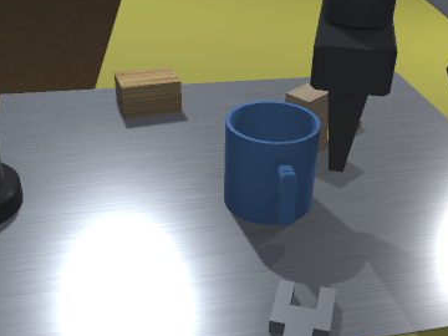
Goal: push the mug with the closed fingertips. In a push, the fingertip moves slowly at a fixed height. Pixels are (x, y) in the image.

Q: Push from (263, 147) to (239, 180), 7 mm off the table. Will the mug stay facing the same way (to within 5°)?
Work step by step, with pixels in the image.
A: In the image, it goes mostly down.
The center of mass is at (271, 171). Projected to the push's height, it's at (269, 195).
The push's line passes left of the center of mass.
Pushing down, left of the center of mass, turns it counterclockwise.
Answer: No
